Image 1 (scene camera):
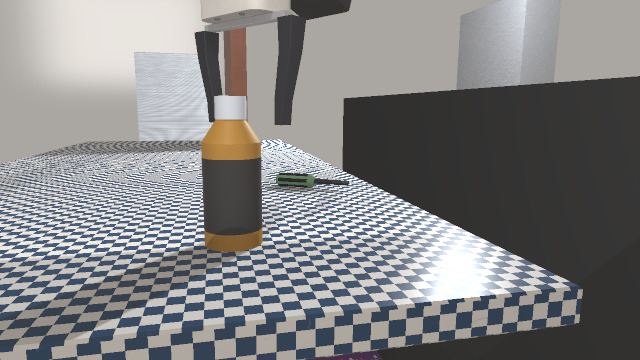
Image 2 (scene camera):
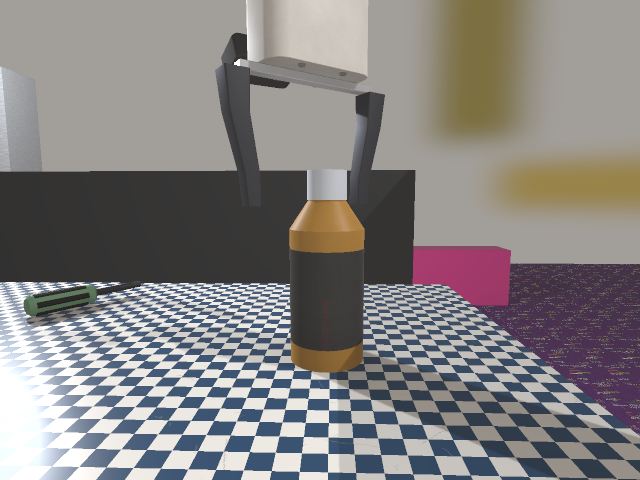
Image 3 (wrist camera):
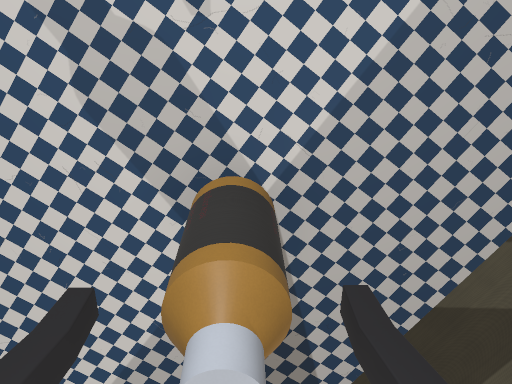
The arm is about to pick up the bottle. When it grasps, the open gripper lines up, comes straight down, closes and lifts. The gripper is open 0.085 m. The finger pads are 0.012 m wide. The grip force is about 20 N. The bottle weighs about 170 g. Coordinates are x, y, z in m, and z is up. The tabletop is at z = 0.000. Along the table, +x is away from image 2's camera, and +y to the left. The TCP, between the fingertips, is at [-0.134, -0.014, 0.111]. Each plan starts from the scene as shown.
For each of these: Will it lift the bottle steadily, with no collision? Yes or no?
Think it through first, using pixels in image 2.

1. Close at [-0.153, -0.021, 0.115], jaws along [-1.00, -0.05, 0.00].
Open fingertips: [316, 199] and [322, 200]
Their height above the table: 0.115 m
Way in: clear.
The fingers overlap it by 0.020 m from their tips.
Width at the pads: 0.027 m
Once gripped, the pads press on it head-on.
Weight: about 170 g
Center of mass: [326, 280], 0.006 m horizontally from the middle of where it's gripped
The pads can hold that.
Answer: Yes

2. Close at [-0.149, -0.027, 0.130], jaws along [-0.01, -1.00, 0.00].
Open fingertips: [267, 178] and [388, 177]
Their height above the table: 0.130 m
Way in: clear.
The fingers overlap it by 0.005 m from their tips.
Width at the pads: 0.027 m
Once gripped, the pads press on it head-on.
Weight: about 170 g
Center of mass: [326, 280], 0.001 m horizontally from the middle of where it's gripped
The pads can hold that.
Answer: Yes

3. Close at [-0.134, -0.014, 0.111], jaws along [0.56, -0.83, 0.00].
Open fingertips: [257, 206] and [354, 204]
Their height above the table: 0.111 m
Way in: clear.
The fingers overlap it by 0.003 m from their tips.
They meet a corner or a slope.
That's too steep for friction to hold.
Answer: No

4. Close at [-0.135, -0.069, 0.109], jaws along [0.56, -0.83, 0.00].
Open fingertips: [337, 208] and [422, 206]
Their height above the table: 0.109 m
Way in: a finger hits the bottle at [322, 170].
Answer: No

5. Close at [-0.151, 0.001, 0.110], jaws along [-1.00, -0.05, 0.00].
Open fingertips: [289, 205] and [286, 209]
Their height above the table: 0.110 m
Way in: clear.
Between the pads: nothing. They close 0.005 m to the side of it.
Answer: No
